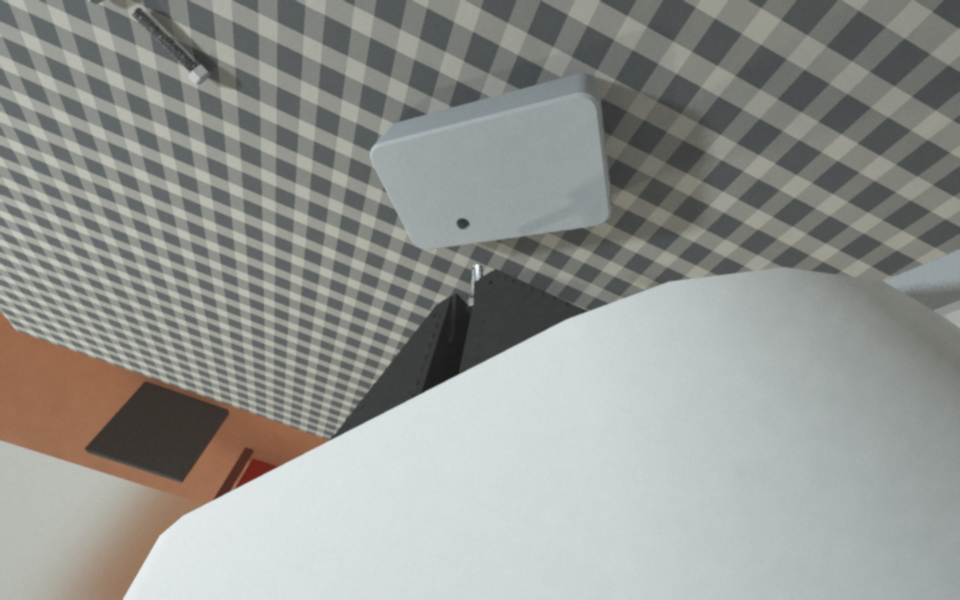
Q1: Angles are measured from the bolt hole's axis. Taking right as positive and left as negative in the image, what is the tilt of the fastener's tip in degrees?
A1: -8°
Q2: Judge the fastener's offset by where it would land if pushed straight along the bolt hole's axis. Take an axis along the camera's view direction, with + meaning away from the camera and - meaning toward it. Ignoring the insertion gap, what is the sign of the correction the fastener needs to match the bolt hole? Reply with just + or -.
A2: -
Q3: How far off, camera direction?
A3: 5.0 mm too far from the camera.
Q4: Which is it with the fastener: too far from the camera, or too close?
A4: Too far from the camera, 5.0 mm.
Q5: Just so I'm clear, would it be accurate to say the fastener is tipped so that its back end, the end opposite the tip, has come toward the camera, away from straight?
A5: Yes
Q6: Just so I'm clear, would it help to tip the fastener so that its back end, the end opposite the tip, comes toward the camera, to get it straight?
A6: No
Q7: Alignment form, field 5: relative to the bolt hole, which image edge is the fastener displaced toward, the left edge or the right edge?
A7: Right edge
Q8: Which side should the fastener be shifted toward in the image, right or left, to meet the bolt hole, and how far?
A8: Left, 7.4 mm
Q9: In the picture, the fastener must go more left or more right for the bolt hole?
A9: More left
